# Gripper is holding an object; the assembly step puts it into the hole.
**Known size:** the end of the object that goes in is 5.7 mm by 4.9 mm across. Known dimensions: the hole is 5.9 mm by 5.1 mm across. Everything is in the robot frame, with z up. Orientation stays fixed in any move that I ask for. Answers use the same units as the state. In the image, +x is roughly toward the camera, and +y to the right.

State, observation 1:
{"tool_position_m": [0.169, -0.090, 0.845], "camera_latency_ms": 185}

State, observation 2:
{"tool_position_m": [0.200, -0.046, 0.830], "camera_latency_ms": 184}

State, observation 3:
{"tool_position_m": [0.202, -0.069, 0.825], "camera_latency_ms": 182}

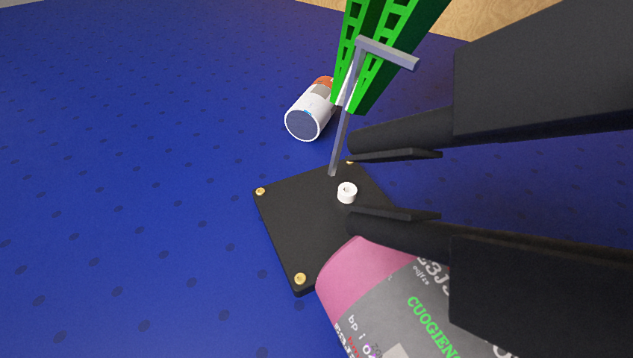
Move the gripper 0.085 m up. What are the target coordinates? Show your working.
Now at [0.202, -0.069, 0.825]
Move by [0.000, 0.000, 0.085]
x: 0.202 + 0.000 = 0.202
y: -0.069 + 0.000 = -0.069
z: 0.825 + 0.085 = 0.910
Answer: [0.202, -0.069, 0.910]
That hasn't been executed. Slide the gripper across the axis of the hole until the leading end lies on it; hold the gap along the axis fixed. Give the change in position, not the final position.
[0.005, 0.011, 0.000]
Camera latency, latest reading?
182 ms
